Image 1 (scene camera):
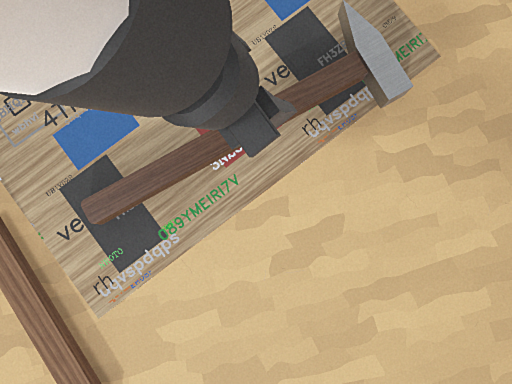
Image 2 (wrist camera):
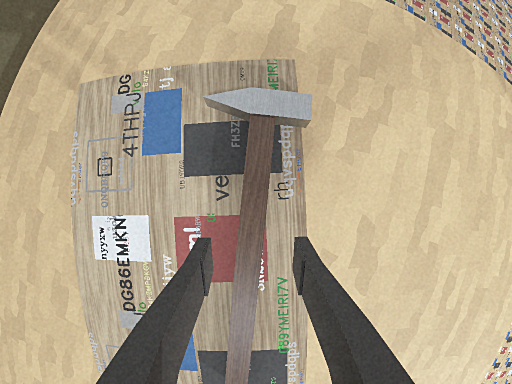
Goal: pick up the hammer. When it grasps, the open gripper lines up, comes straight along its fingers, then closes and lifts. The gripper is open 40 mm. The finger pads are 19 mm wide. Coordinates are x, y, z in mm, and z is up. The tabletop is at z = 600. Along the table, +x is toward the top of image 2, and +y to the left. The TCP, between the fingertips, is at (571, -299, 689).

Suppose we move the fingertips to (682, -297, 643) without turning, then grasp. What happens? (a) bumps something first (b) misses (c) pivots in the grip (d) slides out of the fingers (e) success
b
